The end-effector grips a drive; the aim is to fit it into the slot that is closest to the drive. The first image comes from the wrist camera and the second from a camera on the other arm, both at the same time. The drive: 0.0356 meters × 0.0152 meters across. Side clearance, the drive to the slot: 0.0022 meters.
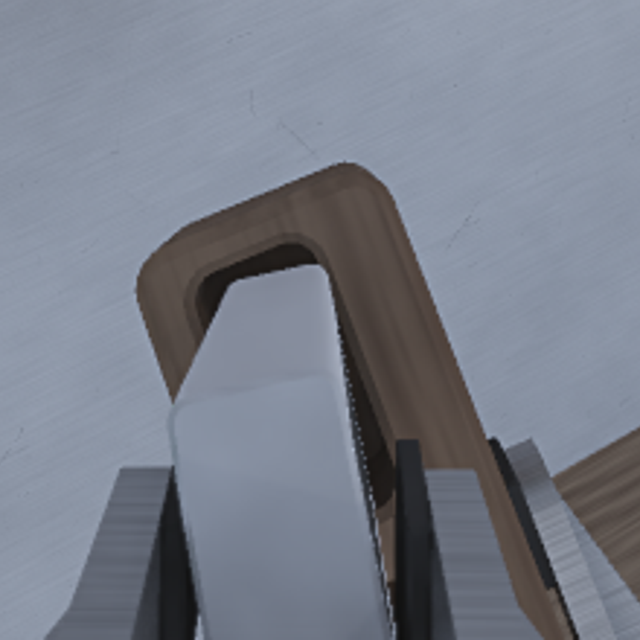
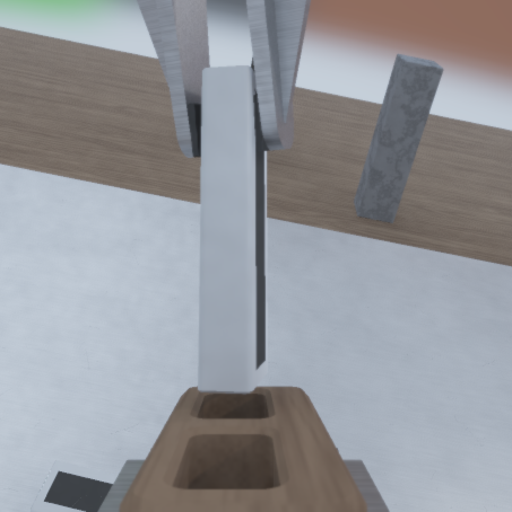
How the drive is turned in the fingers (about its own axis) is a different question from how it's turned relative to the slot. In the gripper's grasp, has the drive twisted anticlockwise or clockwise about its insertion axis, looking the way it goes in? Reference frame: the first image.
Anticlockwise

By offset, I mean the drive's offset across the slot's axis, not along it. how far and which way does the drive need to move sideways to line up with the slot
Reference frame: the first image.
0.6 mm left

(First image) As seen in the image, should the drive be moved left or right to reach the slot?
Left

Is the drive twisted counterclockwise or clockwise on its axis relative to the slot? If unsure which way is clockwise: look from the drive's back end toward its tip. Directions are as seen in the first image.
clockwise

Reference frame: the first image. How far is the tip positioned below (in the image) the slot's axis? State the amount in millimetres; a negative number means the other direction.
0.1
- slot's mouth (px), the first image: (294, 390)
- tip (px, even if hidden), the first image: (298, 397)
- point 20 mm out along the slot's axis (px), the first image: (293, 417)
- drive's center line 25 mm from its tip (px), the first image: (297, 434)
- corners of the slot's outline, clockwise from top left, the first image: (185, 284), (307, 234), (406, 499), (281, 554)
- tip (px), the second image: (235, 382)
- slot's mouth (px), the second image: (233, 401)
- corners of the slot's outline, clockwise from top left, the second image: (205, 388), (265, 388), (270, 417), (194, 417)
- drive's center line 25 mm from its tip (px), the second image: (236, 296)
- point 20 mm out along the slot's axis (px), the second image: (234, 331)
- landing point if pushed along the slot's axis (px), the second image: (235, 401)
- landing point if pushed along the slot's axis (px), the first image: (298, 390)
